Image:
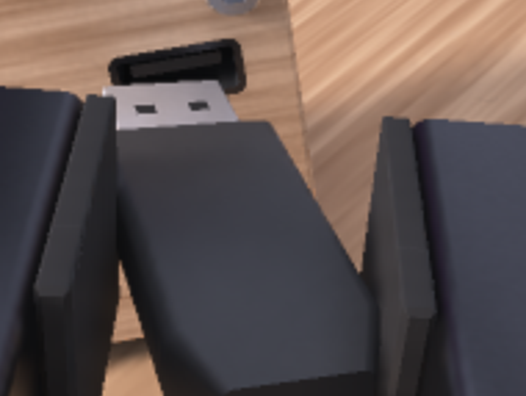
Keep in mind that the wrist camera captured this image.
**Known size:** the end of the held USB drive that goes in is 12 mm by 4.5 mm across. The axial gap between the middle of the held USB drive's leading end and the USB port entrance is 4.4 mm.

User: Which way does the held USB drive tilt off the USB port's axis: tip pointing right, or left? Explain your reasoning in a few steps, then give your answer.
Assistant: Tip at (160, 102)
30 mm back along its center line: (232, 262)
If it were straight, that would be at (178, 275)
The difference has a component of 54.9 px right
At about 11.97 px/mm, that's 54.9 / 11.97 = 4.6 mm
Its rear end leans asin(4.6 / 30) = 9° that way, so its tip points left
So: Left
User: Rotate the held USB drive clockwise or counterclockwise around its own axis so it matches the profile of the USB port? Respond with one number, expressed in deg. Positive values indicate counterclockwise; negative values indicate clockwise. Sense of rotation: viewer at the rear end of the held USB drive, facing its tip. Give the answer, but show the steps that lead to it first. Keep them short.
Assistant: Across its tip, its midline runs from (102, 106) to (217, 98)
Matched to the USB port, that would run from (103, 116) to (216, 88)
So it's rolled about 12° clockwise
So: +12
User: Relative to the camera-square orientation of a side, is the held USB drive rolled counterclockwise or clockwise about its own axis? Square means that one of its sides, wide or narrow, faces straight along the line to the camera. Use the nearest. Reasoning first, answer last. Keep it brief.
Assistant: Across its tip, its midline runs from (102, 106) to (217, 98)
Square to the camera, that would run from (106, 125) to (214, 79)
So it's rolled about 22° clockwise
So: Clockwise
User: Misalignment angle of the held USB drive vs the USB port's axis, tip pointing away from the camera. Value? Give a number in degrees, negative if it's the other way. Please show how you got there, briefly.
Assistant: If it were straight, the held USB drive would be seen about 29° from end-on
It's seen about 29° from end-on
Its rear end leans 29 - 29 = 0°
So: 0
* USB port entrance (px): (178, 75)
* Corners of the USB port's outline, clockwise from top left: (115, 65), (232, 45), (239, 85), (125, 105)
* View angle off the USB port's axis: 28°
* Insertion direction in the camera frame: [-0.18, -0.61, 0.77]
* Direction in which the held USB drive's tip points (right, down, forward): [-0.32, -0.57, 0.75]
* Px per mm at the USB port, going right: 9.5
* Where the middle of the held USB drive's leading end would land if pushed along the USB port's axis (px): (158, 82)
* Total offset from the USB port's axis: 2.2 mm
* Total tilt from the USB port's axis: 9°
